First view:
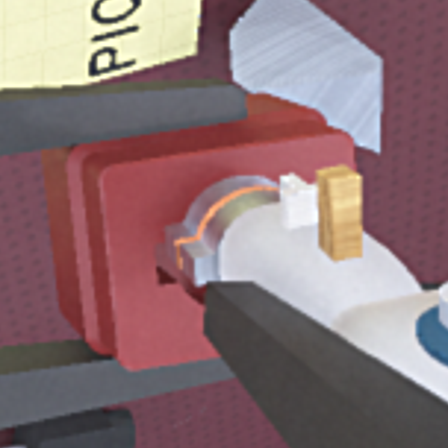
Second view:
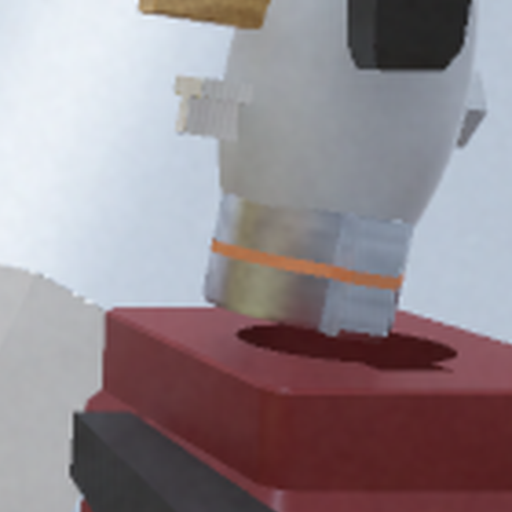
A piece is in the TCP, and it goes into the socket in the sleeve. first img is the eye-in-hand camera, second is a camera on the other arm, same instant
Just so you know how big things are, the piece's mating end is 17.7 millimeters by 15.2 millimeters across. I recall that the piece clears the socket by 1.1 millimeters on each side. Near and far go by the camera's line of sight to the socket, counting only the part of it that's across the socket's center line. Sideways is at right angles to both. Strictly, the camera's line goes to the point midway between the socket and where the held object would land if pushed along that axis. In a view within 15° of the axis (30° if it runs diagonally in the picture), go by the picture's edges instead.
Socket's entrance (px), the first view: [235, 252]
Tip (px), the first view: [236, 224]
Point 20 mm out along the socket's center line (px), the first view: [311, 302]
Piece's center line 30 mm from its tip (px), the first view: [361, 336]
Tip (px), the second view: [293, 317]
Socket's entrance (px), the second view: [343, 342]
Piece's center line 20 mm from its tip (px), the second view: [339, 95]
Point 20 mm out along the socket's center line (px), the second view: [355, 120]
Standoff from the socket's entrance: 2.4 mm
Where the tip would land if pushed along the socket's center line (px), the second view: [291, 344]
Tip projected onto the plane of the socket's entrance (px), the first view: [228, 219]

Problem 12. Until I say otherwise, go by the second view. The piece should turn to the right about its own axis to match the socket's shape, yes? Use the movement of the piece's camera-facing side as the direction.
No

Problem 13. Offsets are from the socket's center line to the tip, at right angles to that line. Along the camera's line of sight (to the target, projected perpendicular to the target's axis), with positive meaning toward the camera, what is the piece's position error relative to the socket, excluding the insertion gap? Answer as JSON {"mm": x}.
{"mm": 2.9}

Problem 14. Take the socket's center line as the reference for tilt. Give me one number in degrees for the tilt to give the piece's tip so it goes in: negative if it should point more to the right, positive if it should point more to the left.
-8°

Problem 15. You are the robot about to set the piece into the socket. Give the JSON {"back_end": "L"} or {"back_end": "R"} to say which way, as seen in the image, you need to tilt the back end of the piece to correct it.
{"back_end": "L"}

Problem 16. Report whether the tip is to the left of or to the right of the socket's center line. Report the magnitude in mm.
Left, 4.0 mm

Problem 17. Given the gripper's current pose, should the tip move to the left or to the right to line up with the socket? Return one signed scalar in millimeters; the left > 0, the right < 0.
-4.0

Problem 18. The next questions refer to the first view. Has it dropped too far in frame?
No

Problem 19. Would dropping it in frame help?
Yes
